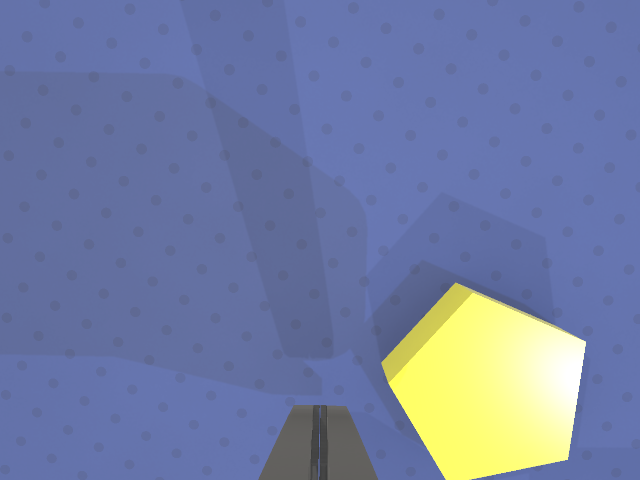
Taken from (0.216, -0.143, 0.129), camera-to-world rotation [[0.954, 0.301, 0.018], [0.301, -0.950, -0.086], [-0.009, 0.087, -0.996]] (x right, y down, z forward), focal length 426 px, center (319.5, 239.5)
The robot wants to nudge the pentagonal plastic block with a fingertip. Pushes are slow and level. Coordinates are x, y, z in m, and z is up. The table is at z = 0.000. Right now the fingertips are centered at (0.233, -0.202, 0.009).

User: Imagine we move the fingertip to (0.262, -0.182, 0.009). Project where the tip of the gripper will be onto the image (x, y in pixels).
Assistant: (434, 378)

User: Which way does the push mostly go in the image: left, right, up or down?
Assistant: right

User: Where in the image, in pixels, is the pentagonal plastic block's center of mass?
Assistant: (482, 381)

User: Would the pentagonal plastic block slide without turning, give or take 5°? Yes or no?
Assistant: No

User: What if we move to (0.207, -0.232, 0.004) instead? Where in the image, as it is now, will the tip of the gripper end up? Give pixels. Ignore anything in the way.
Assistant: (212, 468)

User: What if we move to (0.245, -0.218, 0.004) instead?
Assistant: (340, 463)

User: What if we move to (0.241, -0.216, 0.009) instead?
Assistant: (332, 461)

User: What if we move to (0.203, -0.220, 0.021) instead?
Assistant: (191, 462)
